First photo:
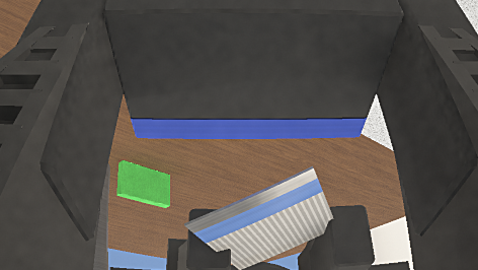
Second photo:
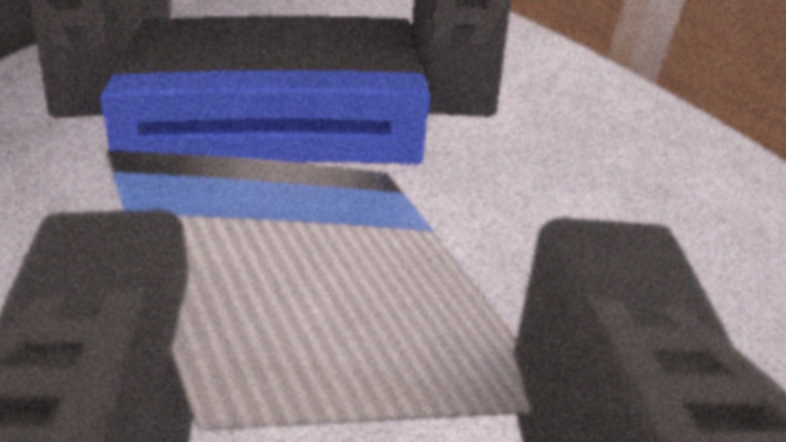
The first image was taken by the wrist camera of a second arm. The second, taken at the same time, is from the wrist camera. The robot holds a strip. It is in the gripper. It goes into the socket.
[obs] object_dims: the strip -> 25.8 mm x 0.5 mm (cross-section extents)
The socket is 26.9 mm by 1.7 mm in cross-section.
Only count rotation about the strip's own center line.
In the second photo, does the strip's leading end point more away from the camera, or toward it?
away
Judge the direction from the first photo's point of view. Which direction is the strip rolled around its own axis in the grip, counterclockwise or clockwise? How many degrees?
counterclockwise, 17°
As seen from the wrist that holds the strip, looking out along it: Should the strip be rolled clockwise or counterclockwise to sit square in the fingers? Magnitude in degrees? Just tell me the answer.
counterclockwise, 17°
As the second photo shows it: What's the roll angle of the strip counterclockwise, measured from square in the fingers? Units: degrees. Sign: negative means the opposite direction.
-17
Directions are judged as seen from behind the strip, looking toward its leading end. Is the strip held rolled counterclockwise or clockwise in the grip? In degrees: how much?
clockwise, 17°
